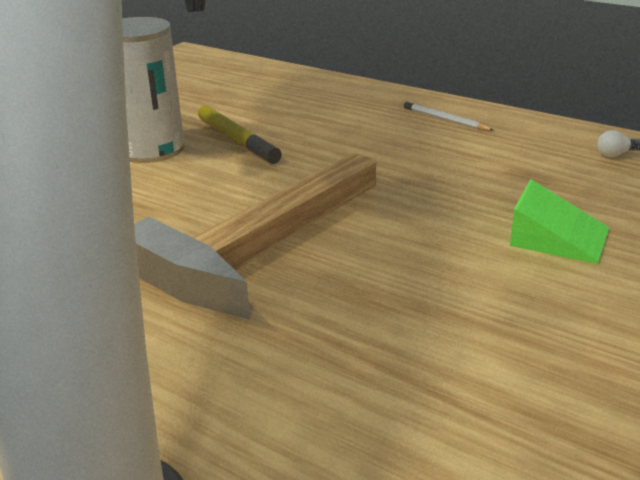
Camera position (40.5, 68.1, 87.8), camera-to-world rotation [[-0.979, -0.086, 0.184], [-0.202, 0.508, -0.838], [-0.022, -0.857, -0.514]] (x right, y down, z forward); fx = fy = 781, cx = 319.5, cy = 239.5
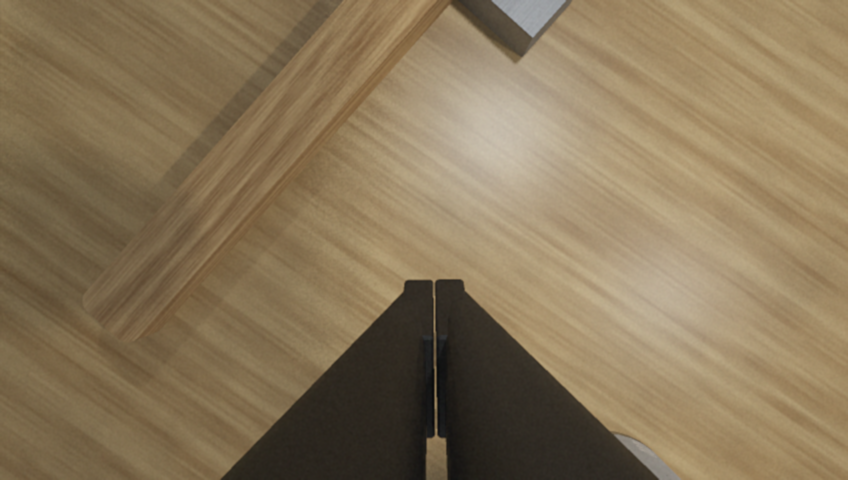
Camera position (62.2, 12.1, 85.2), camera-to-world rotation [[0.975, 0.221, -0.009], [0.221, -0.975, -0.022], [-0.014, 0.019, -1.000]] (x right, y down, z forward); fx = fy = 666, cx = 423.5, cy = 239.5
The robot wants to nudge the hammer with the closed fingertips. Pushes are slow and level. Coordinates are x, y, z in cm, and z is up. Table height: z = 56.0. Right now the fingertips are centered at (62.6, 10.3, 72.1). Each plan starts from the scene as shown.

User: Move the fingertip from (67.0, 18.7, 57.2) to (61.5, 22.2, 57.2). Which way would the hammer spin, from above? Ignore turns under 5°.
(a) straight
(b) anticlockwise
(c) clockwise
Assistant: a

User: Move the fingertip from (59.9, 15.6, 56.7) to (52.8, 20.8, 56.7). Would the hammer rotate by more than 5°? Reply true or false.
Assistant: true

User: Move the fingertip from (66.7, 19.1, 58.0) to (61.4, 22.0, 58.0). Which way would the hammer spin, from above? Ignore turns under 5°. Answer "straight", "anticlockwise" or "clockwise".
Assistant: straight

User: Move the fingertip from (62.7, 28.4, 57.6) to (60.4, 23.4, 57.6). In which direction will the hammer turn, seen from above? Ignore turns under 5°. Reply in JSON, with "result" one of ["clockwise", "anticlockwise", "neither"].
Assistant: {"result": "neither"}
